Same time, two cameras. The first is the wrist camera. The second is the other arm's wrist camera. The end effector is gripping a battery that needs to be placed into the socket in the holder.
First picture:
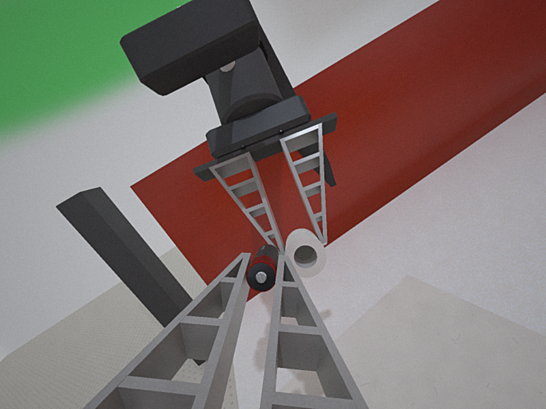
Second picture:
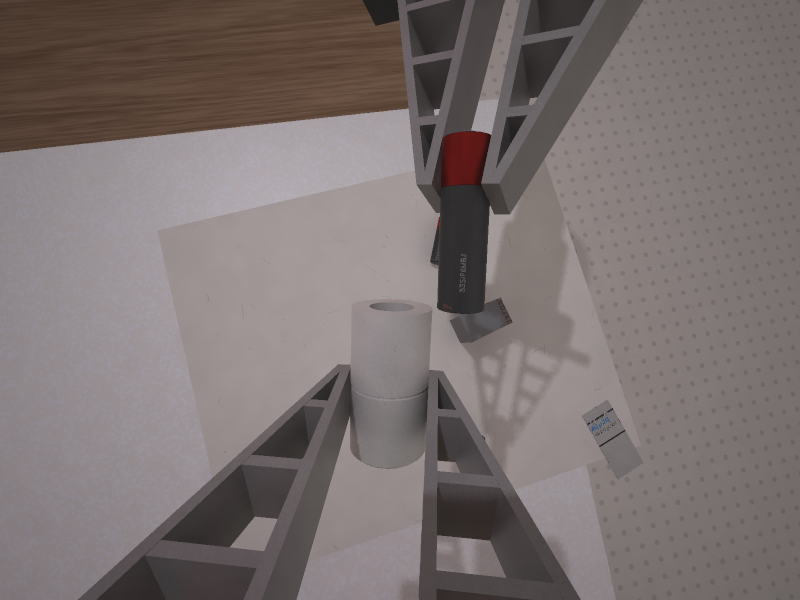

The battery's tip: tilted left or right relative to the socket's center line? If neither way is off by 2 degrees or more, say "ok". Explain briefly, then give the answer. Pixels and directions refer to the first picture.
Tip at (268,255)
50 mm back along its center line: (261,276)
If it were straight, that would be at (258,276)
The difference has a component of 2.6 px right
At about 2.18 px/mm, that's 2.6 / 2.18 = 1.2 mm
Its back end leans asin(1.2 / 50) = 1° that way, so its tip points left
So: ok
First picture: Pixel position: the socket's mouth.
(305,256)
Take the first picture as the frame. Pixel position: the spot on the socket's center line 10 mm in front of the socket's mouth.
(306,260)
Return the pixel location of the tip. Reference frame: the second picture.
(460,309)
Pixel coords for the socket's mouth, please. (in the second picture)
(391,306)
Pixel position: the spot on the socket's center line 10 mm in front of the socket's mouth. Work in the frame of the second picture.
(392,277)
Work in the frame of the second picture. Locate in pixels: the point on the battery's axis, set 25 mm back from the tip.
(463,226)
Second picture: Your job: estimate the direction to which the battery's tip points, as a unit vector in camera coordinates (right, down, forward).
[-0.01, 0.99, 0.17]
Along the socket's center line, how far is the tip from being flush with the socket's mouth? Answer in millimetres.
2.2 mm
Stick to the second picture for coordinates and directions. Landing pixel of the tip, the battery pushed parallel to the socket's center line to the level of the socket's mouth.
(459,316)
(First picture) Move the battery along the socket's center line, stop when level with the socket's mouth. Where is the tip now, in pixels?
(268,254)
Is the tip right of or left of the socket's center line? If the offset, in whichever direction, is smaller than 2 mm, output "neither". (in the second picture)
Right
